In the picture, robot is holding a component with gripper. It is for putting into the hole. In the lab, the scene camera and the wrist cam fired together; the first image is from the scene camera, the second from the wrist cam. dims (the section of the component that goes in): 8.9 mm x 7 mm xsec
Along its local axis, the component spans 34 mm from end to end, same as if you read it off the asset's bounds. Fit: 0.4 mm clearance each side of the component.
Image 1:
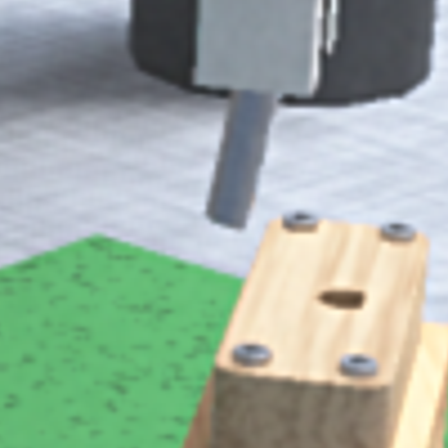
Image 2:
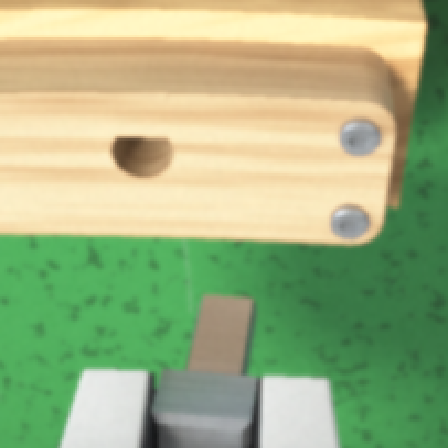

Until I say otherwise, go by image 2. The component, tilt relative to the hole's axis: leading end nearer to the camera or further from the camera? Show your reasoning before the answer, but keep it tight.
If it were straight, the component would be seen about 43° from end-on
It's seen about 35° from end-on
Its rear end leans 43 - 35 = 8° nearer to the camera, so its leading end points further from the camera
Answer: Further
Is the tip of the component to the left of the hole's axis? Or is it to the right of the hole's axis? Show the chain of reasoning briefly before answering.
Leading end at [228, 308], hole at [142, 152]
Gap along the axis ≈ 15.4 mm
Pushed straight in, it lands at [232, 244]
Its miss has a component of 100.4 px to the right
Scale that way ≈ 6.4 px/mm
Offset = 100.4 / 6.4 = 15.7 mm
Answer: Right
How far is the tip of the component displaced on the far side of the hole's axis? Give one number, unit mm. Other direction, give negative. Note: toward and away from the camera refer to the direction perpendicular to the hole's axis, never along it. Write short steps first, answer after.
Image 2: leading end at [228, 308], hole at [142, 152]
Image 1: leading end at [231, 222], hole at [346, 299]
Let g be the gap along the axis, d the offset away from image 2's camera, and s the offset to the right in image 2
s ≈ 15.7 mm
In image 2 it looks 21.0 mm out along the axis: 0.57 g + 0.82 d - 0.07 s = 21.0
In image 1 it looks 10.4 mm out along the axis: 0.94 g + 0.06 d - 0.32 s = 10.4
Solving: g = 15.4 mm, d = 16.3 mm
Answer: 16.3
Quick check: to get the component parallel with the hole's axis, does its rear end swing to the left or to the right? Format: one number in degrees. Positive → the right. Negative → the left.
5
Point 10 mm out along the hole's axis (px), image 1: [351, 239]
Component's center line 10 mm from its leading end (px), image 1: [245, 160]
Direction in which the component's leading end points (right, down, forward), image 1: [-0.22, 0.91, 0.35]
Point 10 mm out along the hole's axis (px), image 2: [135, 190]
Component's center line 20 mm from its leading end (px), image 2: [212, 390]
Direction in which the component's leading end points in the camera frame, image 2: [0.09, -0.67, 0.73]
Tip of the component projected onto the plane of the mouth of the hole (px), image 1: [225, 316]
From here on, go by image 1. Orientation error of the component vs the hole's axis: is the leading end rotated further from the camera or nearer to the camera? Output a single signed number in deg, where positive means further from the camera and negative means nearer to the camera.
-3
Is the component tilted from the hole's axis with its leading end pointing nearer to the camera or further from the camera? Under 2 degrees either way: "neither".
Nearer
